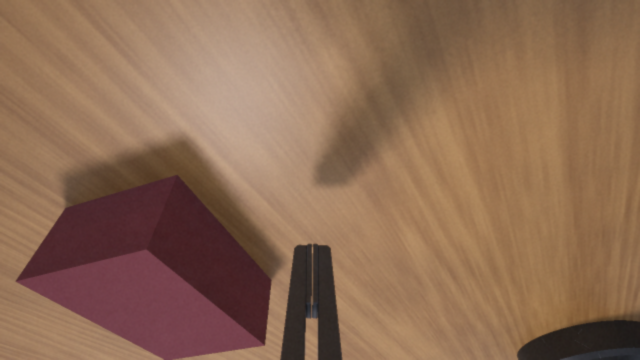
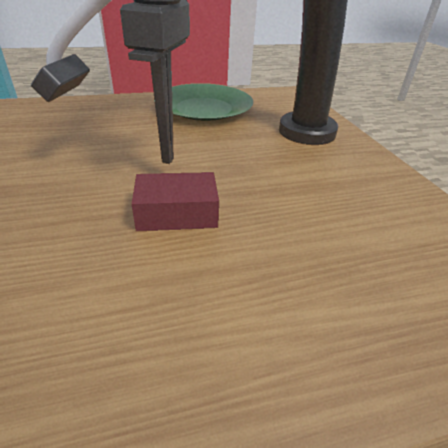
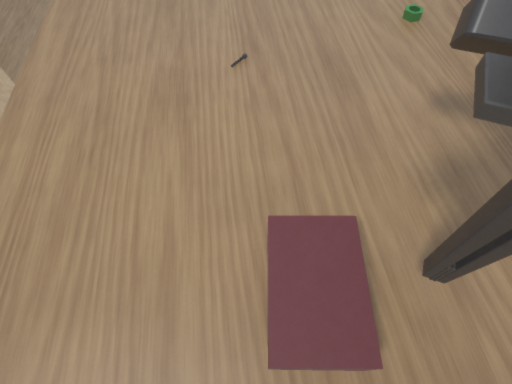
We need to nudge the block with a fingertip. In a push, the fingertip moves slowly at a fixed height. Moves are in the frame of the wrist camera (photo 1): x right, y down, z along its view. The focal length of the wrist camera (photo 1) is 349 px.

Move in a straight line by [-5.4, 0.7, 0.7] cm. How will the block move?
It slides, and turns counterclockwise by about 15° (seen from above).

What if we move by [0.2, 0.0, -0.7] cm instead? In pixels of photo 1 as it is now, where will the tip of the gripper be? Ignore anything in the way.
[319, 255]
